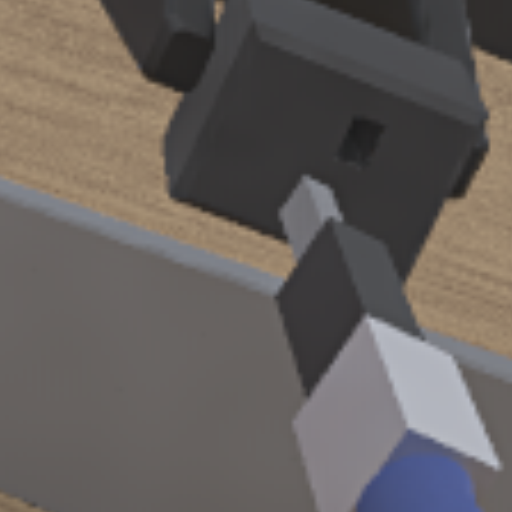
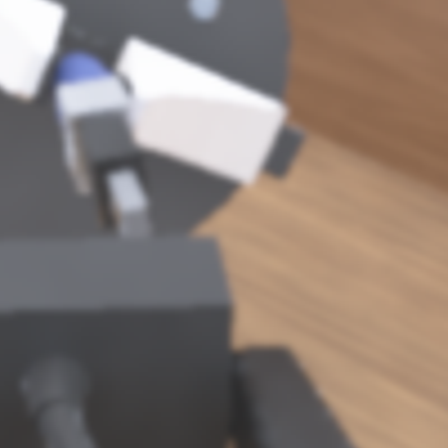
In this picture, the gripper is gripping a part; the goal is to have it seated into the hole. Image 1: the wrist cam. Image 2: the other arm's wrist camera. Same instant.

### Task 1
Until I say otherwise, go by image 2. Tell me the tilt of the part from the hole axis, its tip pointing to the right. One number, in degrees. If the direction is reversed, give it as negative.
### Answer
5.4
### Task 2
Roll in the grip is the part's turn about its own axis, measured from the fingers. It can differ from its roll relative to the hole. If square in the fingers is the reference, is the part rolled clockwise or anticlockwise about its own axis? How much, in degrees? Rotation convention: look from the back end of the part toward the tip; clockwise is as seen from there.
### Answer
clockwise, 32.0°
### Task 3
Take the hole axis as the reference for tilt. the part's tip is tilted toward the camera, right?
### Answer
yes
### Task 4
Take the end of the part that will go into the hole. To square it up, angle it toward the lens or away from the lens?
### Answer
Away from the lens
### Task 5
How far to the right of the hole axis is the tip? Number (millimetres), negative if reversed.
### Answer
8.8
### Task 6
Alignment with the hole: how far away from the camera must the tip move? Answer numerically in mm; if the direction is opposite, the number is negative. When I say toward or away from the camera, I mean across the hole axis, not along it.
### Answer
-0.8
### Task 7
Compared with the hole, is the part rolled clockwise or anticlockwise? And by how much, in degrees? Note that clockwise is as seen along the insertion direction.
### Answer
clockwise, 7.0°
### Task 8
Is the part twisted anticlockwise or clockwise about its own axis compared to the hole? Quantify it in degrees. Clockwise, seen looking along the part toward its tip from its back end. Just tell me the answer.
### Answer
clockwise, 7.0°
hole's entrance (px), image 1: (360, 142)
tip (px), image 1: (304, 199)
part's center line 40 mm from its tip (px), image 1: (405, 481)
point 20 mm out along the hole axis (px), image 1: (392, 231)
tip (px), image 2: (136, 225)
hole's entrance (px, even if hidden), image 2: (56, 303)
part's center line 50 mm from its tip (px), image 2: (87, 105)
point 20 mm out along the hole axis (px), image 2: (56, 223)
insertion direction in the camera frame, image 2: [-0.03, 0.51, -0.86]
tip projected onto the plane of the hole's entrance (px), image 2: (146, 304)
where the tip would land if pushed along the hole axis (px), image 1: (280, 114)
